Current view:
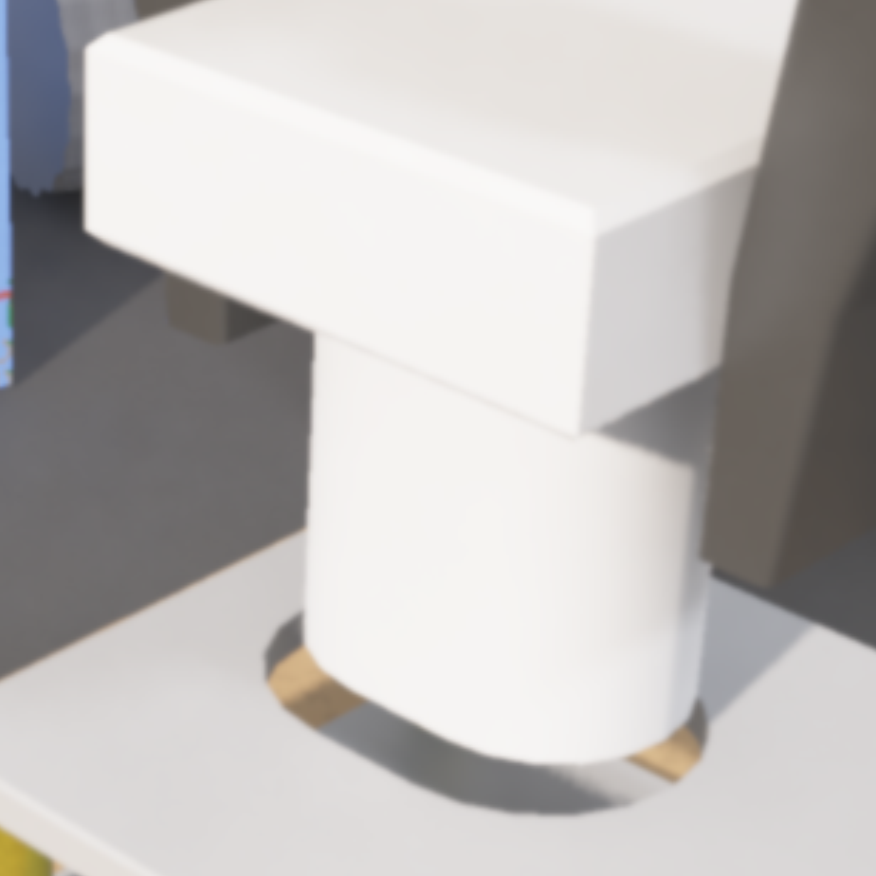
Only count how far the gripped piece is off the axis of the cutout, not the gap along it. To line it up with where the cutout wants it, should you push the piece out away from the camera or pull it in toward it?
Pull in
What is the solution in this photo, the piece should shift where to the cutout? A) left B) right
A
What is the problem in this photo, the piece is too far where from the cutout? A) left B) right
B
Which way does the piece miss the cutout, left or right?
right
